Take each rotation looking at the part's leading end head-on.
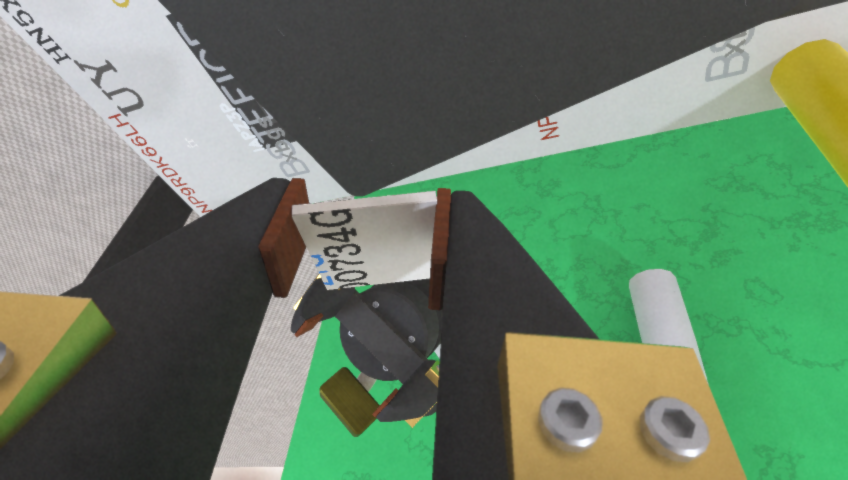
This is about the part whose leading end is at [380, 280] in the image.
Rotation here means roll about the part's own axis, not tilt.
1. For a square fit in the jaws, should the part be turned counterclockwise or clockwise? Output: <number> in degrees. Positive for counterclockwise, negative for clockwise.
+12
